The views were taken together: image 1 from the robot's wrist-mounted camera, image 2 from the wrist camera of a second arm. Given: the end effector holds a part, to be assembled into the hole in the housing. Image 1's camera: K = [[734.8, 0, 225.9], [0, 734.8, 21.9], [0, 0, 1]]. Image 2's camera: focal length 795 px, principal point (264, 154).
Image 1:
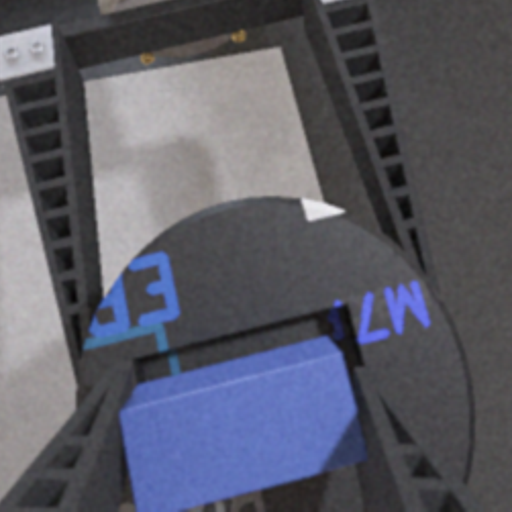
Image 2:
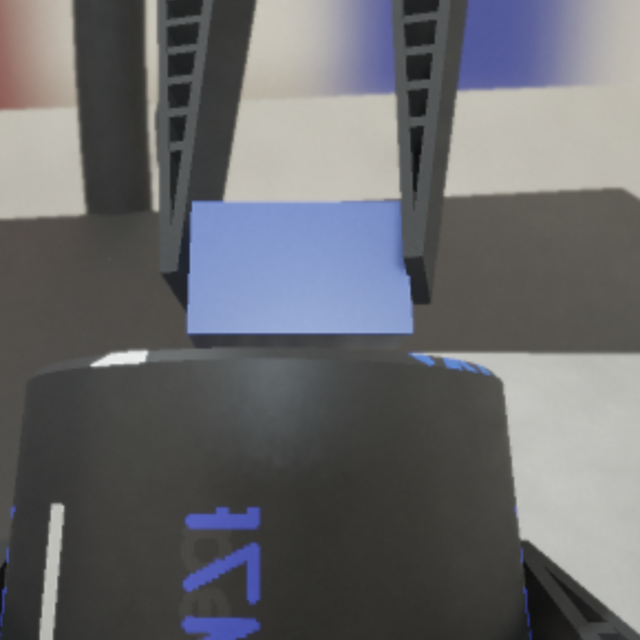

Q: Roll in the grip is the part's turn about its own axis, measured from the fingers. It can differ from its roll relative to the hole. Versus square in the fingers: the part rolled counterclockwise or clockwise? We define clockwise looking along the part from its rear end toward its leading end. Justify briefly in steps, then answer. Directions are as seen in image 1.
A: Across its leading end, its midline runs from (146, 430) to (337, 379)
Square in the fingers, that would run from (144, 402) to (341, 407)
So it's rolled about 15° counterclockwise
Answer: counterclockwise
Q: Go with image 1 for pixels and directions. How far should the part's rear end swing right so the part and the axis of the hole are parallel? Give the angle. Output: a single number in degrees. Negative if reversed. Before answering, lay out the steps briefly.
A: Leading end at (242, 404)
20 mm back along its center line: (242, 430)
If it were straight, that would be at (242, 430)
The difference has a component of 0.0 px left
At about 6.05 px/mm, that's 0.0 / 6.05 = 0.0 mm
Its rear end leans asin(0.0 / 20) = 0° that way
Answer: 0
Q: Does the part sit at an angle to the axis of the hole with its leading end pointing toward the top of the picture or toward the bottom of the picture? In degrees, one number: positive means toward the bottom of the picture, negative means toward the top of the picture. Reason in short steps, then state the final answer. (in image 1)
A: Leading end at (242, 404)
20 mm back along its center line: (242, 430)
If it were straight, that would be at (242, 430)
The difference has a component of 0.2 px toward the top of the picture
At about 6.75 px/mm, that's 0.2 / 6.75 = 0.0 mm
Its rear end leans asin(0.0 / 20) = 0° that way
Answer: 0
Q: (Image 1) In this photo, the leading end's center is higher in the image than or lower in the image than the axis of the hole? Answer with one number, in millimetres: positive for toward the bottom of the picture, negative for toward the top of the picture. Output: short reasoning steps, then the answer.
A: Leading end at (242, 404), hole at (255, 393)
Gap along the axis ≈ 6.2 mm
Pushed straight in, it lands at (242, 398)
Its miss has a component of 5.1 px toward the bottom of the picture
Scale that way ≈ 5.52 px/mm
Offset = 5.1 / 5.52 = 0.9 mm
Answer: 0.9
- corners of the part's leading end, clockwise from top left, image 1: (138, 385), (326, 336), (349, 425), (155, 477)
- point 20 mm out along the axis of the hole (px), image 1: (256, 416)
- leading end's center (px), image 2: (298, 341)
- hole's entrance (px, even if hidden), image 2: (283, 378)
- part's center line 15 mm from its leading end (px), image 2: (296, 258)
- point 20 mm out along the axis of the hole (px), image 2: (282, 264)
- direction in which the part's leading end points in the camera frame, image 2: [0.00, 0.93, -0.37]
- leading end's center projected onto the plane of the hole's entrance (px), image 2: (298, 378)
